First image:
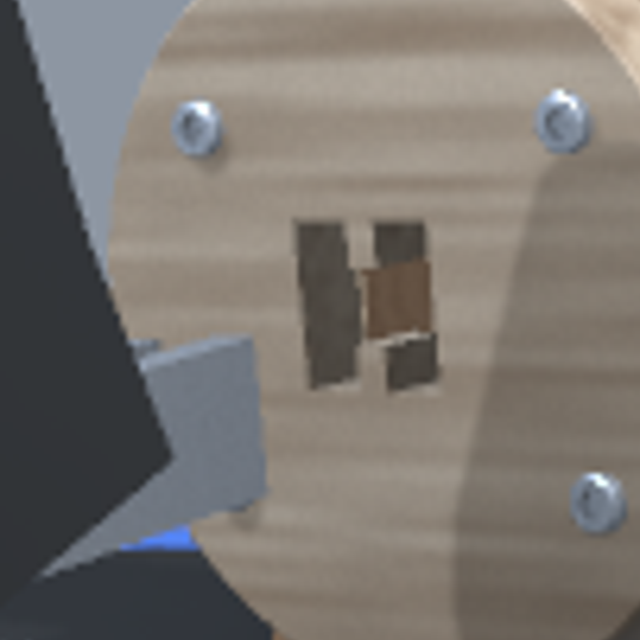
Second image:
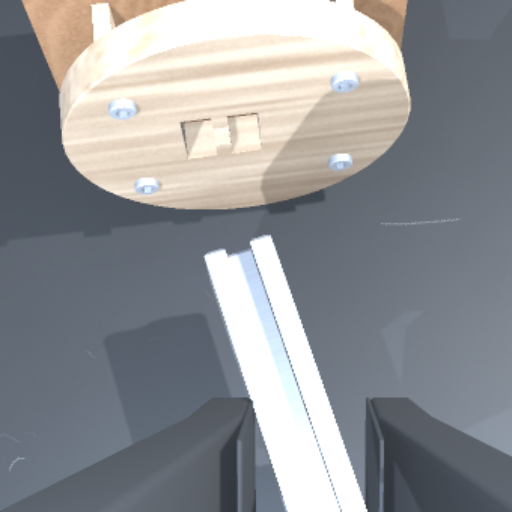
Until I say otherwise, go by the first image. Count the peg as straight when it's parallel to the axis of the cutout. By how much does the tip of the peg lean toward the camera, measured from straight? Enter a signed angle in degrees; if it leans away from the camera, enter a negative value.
-11°
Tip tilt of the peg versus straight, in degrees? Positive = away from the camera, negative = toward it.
+11°
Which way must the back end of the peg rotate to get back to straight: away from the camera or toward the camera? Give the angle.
Away from the camera, 11°
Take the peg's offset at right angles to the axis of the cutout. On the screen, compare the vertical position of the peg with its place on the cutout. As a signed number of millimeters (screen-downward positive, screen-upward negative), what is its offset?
+5.1 mm
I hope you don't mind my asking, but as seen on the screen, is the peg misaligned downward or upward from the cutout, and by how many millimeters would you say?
Downward, 5.1 mm
